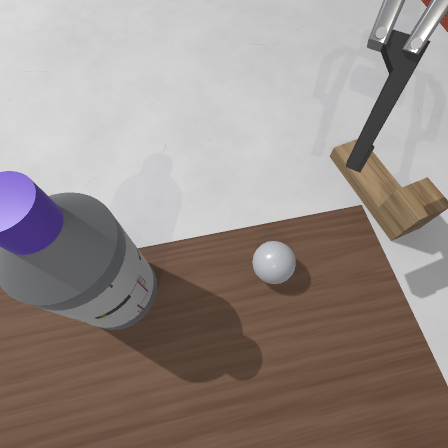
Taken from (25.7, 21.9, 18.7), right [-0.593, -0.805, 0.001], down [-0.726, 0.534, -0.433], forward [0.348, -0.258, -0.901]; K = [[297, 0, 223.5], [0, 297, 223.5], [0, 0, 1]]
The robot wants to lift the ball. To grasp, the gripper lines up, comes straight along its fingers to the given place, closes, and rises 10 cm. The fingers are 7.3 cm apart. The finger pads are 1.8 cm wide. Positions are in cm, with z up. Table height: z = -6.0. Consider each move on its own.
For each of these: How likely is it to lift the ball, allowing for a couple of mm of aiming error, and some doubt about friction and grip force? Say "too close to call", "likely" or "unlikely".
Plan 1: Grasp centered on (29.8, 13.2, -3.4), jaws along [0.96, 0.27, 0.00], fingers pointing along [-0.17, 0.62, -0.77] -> unlikely
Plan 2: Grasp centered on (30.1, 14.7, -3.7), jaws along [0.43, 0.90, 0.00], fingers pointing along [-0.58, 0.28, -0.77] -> too close to call
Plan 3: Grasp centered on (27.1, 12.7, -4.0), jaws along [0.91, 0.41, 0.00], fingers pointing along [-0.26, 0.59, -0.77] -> unlikely
